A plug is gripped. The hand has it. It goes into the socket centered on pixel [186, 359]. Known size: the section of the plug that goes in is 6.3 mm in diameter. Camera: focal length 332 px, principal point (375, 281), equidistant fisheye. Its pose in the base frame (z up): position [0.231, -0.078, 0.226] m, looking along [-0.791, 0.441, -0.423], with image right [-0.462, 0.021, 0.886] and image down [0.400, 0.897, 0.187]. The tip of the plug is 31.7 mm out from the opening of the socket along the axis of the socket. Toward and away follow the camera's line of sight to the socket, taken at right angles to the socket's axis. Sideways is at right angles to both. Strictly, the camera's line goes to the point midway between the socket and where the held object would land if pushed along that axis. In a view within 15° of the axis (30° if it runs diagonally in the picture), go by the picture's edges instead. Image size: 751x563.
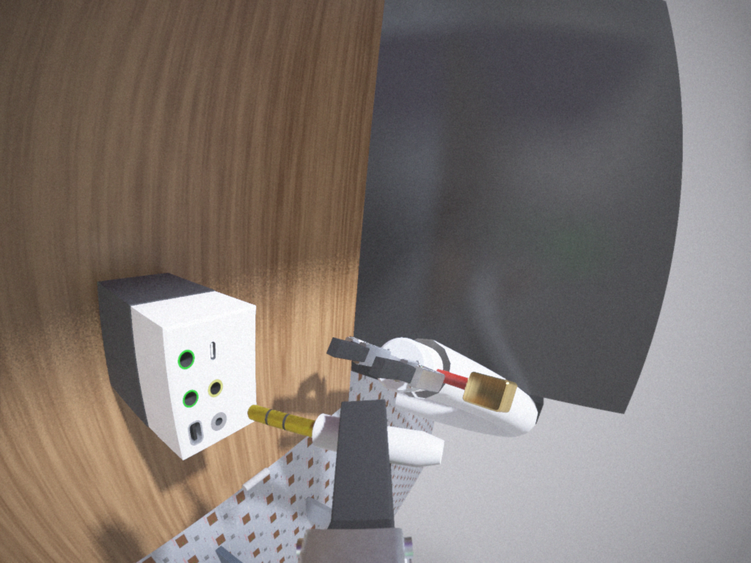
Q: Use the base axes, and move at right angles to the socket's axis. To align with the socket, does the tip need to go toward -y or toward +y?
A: -y

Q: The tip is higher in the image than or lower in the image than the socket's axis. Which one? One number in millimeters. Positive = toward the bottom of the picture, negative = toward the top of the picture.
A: +4

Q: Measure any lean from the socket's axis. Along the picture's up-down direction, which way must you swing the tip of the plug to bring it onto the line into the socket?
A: Upward

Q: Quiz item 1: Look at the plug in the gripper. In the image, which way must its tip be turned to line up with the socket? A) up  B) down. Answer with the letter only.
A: A

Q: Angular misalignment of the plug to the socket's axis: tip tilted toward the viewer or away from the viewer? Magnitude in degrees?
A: 2.6° toward

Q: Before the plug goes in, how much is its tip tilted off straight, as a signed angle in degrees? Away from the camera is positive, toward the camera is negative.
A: -2.6°

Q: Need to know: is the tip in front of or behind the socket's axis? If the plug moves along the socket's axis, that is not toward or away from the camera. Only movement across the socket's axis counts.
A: Behind

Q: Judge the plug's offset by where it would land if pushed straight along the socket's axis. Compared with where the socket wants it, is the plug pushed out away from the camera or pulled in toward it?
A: Pushed out

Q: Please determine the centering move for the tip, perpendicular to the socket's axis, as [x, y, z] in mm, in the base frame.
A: [3.3, -14.6, 0.0]

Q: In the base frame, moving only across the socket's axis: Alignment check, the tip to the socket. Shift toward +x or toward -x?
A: +x

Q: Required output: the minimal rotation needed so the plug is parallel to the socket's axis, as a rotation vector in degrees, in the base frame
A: [-3, 11, 0]

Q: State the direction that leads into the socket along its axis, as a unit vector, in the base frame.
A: [0.00, 0.00, -1.00]

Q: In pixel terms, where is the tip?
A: (250, 411)

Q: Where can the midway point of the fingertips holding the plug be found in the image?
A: (367, 428)

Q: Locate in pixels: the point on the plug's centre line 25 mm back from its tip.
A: (307, 427)

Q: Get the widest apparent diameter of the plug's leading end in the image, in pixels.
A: 11

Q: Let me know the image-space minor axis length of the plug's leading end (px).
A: 6

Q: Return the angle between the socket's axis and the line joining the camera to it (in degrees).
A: 38.9

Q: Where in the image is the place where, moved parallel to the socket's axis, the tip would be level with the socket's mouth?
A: (202, 381)

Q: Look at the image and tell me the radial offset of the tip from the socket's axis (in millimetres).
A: 15
